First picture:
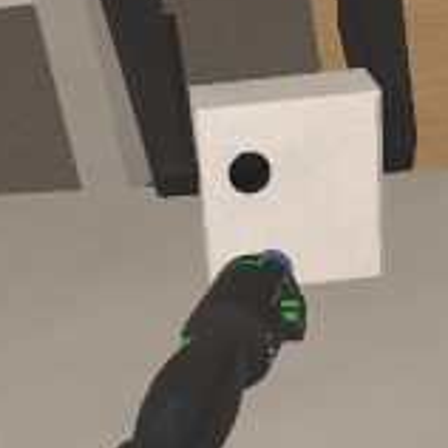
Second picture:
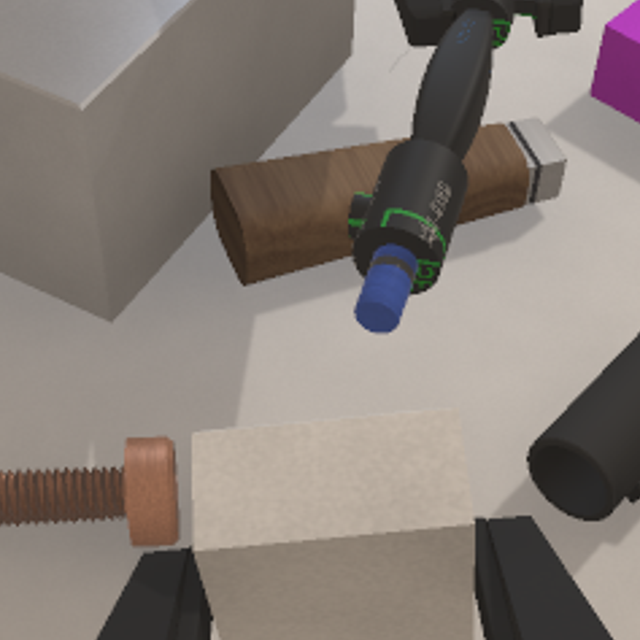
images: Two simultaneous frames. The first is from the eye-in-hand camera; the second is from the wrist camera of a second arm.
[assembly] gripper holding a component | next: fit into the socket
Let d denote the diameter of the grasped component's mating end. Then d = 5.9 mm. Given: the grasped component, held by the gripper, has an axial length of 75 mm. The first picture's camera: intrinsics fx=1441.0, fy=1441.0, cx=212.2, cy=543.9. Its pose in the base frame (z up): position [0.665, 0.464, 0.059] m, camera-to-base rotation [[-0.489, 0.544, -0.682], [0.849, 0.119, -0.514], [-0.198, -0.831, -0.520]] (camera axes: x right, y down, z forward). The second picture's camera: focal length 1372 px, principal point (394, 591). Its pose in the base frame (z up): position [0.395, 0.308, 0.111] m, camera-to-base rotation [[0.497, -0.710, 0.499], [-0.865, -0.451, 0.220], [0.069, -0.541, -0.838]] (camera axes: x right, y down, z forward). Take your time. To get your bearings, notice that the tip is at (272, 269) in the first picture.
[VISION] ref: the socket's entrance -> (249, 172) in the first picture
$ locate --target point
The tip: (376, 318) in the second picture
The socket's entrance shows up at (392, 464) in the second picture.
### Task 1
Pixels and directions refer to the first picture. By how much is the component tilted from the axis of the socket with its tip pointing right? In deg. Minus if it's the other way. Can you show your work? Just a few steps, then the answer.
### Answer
Tip at (272, 269)
50 mm back along its center line: (176, 434)
If it were straight, that would be at (327, 426)
The difference has a component of 145.1 px left
At about 9.1 px/mm, that's 145.1 / 9.1 = 15.9 mm
Its tail end leans asin(15.9 / 50) = 19° that way, so its tip points right
Answer: +19
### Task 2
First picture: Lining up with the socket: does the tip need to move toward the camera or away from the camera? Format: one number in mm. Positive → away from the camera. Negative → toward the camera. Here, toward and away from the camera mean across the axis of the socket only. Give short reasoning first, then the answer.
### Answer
The first picture: tip at (272, 269), socket at (249, 172)
The second picture: tip at (376, 318), socket at (392, 464)
Let g be the gap along the axis, d the offset away from the first picture's camera, and s the offset to the right in the first picture
s ≈ -1.5 mm
In the first picture it looks 13.3 mm out along the axis: 0.3 g + 0.95 d + 0.01 s = 13.3
In the second picture it looks 18.4 mm out along the axis: 0.8 g - 0.58 d + 0.17 s = 18.4
Solving: g = 27.2 mm, d = 5.4 mm
Answer: -5.4
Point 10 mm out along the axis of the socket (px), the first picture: (256, 192)
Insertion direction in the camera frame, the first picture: [-0.08, -0.51, 0.86]
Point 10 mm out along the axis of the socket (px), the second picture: (385, 395)
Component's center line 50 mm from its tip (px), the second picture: (464, 65)
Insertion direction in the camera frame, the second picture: [0.09, 0.84, -0.53]
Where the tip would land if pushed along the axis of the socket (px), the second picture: (395, 493)
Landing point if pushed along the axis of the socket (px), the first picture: (252, 208)
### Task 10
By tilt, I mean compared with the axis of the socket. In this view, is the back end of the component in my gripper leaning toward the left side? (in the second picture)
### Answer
No
